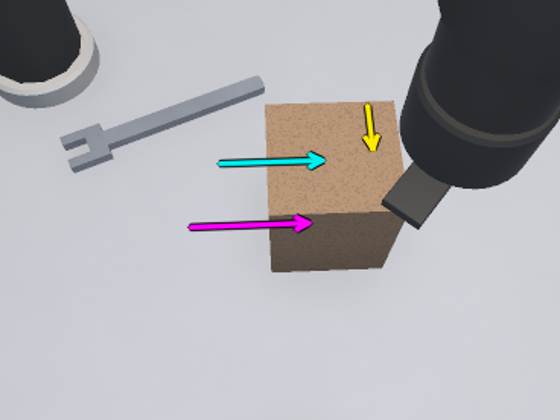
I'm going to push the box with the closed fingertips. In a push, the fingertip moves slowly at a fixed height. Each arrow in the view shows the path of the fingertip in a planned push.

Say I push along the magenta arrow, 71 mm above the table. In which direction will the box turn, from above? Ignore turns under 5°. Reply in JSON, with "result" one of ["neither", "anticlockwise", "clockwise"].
{"result": "anticlockwise"}
